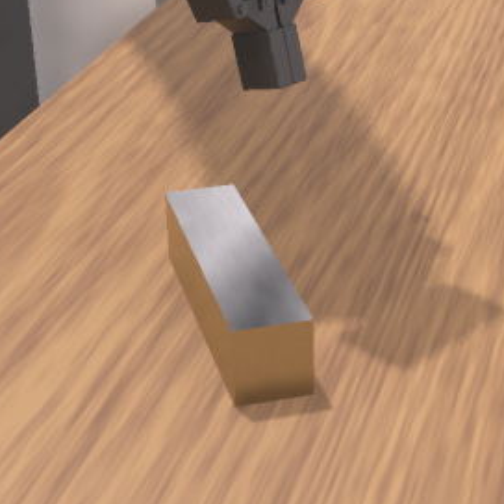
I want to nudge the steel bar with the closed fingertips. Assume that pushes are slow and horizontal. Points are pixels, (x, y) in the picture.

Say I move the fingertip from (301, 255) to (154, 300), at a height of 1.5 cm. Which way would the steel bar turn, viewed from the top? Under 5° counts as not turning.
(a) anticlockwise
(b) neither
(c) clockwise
a
